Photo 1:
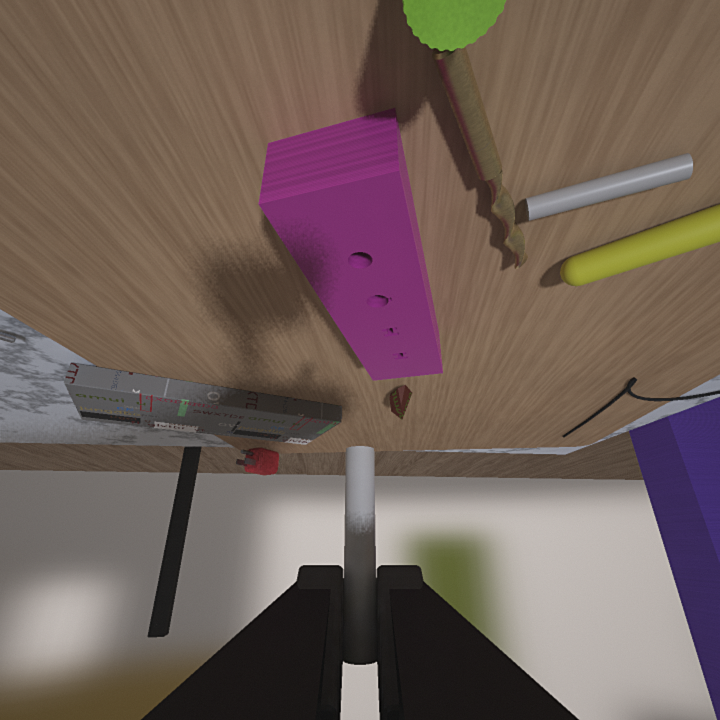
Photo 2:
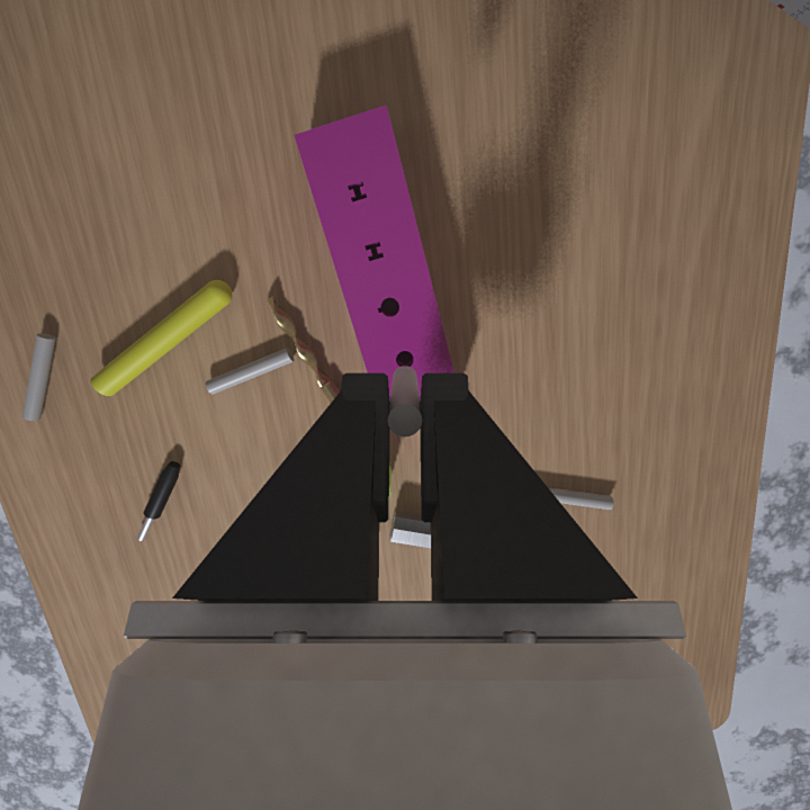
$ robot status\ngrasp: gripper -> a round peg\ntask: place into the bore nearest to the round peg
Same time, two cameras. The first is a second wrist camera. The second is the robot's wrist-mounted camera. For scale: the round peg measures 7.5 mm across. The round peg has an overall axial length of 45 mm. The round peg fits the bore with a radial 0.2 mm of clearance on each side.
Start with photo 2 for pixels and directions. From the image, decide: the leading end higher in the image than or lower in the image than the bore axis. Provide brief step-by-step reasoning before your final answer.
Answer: Leading end at (404, 377), bore at (404, 359)
Gap along the axis ≈ 59.3 mm
Pushed straight in, it lands at (404, 350)
Its miss has a component of 9.6 px up in the image
Scale that way ≈ 2.22 px/mm
Offset = 9.6 / 2.22 = 4.3 mm
So: Higher
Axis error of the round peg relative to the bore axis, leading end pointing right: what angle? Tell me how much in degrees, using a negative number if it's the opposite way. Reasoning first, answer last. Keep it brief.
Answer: Leading end at (404, 377)
30 mm back along its center line: (404, 402)
If it were straight, that would be at (404, 402)
The difference has a component of 0.0 px right
At about 4.0 px/mm, that's 0.0 / 4.0 = 0.0 mm
Its back end leans asin(0.0 / 30) = 0° that way
So: 0
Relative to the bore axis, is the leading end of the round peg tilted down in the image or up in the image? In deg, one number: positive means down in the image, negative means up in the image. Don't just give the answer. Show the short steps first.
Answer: Leading end at (404, 377)
30 mm back along its center line: (404, 402)
If it were straight, that would be at (404, 402)
The difference has a component of 0.0 px down in the image
At about 3.86 px/mm, that's 0.0 / 3.86 = 0.0 mm
Its back end leans asin(0.0 / 30) = 0° that way
So: 0
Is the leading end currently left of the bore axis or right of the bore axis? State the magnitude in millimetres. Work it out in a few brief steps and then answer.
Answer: Leading end at (404, 377), bore at (404, 359)
Gap along the axis ≈ 59.3 mm
Pushed straight in, it lands at (404, 350)
Its miss has a component of 0.1 px right
Scale that way ≈ 2.23 px/mm
Offset = 0.1 / 2.23 = 0.0 mm
So: 0.0 mm
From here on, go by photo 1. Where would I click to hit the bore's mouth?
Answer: (360, 260)
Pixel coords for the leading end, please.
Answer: (360, 449)
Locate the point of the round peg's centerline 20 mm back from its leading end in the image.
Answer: (360, 532)
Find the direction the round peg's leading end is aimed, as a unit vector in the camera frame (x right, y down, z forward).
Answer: [0.00, -0.90, 0.43]
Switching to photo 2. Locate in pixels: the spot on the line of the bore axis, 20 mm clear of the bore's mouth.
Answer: (404, 368)
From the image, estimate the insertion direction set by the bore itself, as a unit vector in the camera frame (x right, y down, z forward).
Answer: [0.00, -0.27, 0.96]
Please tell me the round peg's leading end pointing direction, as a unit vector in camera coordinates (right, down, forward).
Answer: [0.00, -0.27, 0.96]
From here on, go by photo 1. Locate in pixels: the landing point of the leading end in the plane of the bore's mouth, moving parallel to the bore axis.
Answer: (360, 269)
